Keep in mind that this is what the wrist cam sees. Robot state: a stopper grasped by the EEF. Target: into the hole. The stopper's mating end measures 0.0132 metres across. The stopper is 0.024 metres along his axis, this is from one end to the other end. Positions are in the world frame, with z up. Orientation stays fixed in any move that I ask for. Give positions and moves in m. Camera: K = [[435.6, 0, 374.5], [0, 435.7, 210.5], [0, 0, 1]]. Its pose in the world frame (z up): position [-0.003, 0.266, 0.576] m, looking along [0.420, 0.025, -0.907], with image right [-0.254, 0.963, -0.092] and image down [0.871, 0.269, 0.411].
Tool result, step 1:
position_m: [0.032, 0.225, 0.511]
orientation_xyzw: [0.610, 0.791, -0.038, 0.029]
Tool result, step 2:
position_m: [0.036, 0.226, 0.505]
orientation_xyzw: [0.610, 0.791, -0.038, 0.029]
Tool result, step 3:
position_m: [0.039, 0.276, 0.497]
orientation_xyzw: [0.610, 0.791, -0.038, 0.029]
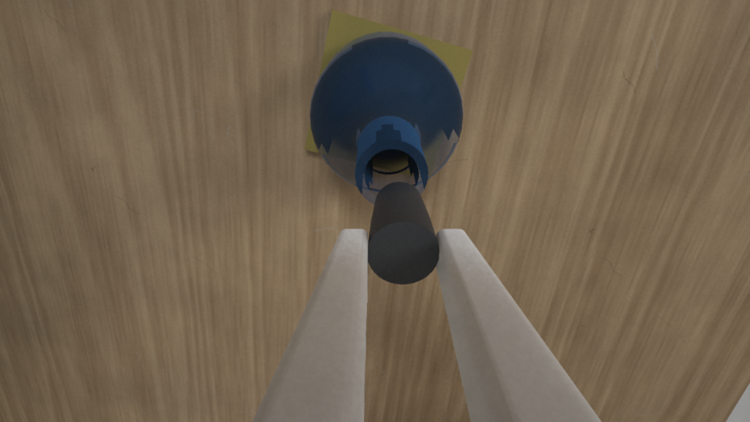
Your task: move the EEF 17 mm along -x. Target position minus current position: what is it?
[-0.017, 0.000, 0.000]

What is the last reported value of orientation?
[0.610, 0.791, -0.038, 0.029]
